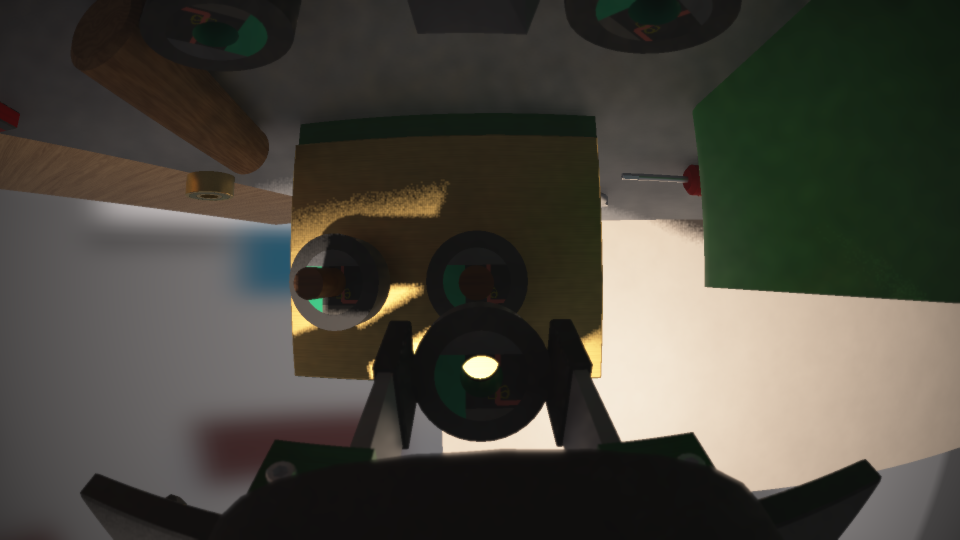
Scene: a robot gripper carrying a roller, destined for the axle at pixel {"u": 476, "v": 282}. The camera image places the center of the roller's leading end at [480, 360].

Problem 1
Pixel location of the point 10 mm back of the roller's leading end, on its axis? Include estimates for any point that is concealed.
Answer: [480, 369]
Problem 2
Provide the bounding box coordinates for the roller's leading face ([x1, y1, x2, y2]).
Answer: [420, 301, 538, 416]
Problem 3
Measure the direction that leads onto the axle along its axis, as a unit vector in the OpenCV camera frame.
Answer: [0.00, 0.01, 1.00]
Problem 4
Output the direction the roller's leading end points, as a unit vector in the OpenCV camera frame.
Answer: [-0.02, 0.01, 1.00]
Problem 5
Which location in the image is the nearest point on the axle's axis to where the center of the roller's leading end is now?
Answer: [476, 282]
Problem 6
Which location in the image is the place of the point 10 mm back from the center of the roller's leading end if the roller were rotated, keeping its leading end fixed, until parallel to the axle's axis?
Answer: [480, 369]
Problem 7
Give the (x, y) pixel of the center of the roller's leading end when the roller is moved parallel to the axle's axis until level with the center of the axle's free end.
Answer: [480, 360]
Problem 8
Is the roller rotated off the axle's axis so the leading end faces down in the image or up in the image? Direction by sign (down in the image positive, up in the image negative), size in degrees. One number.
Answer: 0
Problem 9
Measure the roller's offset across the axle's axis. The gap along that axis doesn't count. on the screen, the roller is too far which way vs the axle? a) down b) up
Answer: a
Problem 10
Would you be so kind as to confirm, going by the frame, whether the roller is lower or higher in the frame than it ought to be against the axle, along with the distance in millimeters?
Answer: Lower, 21.6 mm
